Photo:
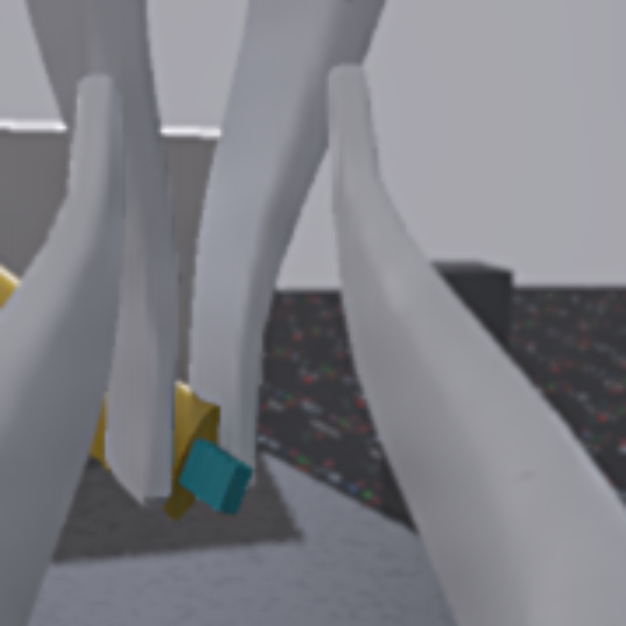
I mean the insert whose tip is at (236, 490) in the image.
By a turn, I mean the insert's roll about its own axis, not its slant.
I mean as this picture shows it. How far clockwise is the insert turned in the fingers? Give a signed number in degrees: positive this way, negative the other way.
+22
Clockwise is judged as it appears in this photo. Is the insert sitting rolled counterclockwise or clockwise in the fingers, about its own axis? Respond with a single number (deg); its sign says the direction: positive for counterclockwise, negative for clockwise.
-22
